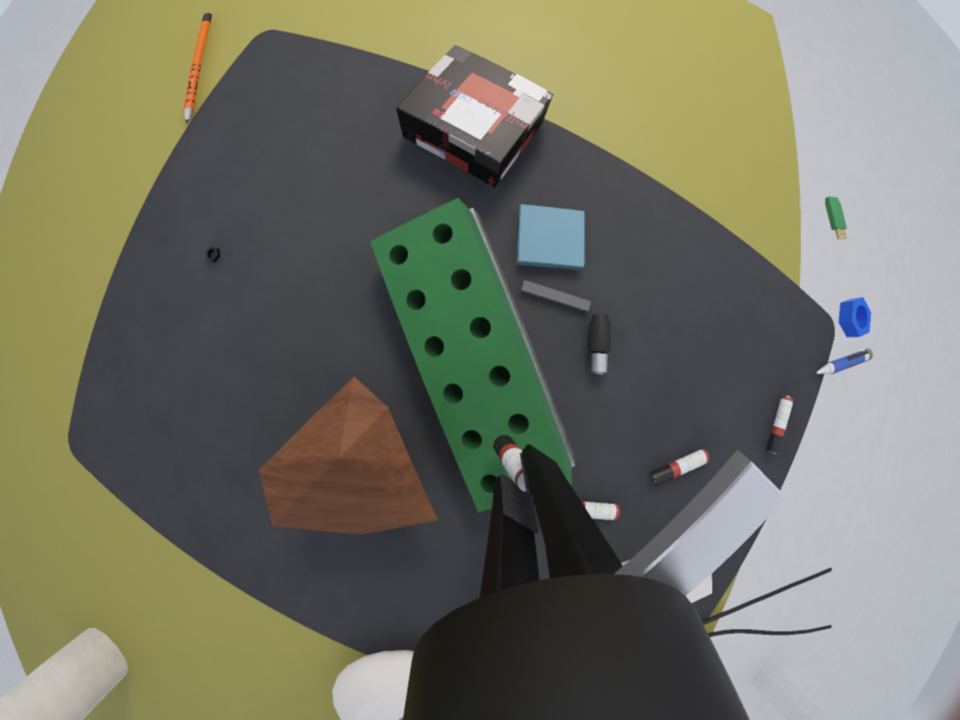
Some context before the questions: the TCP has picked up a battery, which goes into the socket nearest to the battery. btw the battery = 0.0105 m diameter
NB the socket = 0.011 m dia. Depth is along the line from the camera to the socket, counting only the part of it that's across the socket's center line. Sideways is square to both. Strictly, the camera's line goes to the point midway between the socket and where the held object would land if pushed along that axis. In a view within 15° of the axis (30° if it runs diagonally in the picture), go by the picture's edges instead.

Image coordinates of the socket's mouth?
(518, 423)

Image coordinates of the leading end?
(503, 444)

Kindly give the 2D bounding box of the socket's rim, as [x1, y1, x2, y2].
[507, 413, 529, 434]

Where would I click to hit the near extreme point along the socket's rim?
(522, 414)

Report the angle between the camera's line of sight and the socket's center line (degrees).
16.2

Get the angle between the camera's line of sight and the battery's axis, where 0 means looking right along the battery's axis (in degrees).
23.6

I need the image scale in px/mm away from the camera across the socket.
1.9

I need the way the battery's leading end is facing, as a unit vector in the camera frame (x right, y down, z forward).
[-0.18, -0.14, 0.98]

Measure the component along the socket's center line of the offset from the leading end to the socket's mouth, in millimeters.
14

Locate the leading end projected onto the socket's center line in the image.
(515, 431)

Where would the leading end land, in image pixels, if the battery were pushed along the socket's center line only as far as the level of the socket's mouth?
(507, 436)

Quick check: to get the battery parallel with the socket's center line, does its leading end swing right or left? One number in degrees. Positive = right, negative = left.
+20.6

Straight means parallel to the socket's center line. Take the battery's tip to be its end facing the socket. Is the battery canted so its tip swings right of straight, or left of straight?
Left

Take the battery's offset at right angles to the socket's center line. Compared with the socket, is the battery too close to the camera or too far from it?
Too far

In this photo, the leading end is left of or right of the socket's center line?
left

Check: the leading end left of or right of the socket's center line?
left
